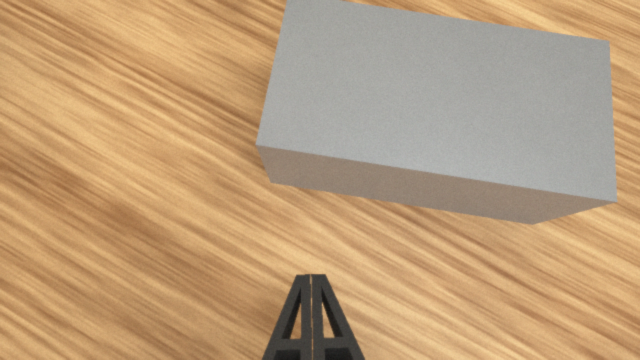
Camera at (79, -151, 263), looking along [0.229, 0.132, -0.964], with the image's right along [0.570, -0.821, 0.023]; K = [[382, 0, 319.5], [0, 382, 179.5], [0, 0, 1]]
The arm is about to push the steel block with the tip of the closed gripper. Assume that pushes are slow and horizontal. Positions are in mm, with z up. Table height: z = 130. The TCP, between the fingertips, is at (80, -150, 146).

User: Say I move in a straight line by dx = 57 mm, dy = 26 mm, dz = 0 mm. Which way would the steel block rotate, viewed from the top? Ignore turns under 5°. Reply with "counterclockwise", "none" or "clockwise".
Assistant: clockwise

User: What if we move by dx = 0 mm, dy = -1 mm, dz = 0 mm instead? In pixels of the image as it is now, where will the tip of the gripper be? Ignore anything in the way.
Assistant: (314, 283)
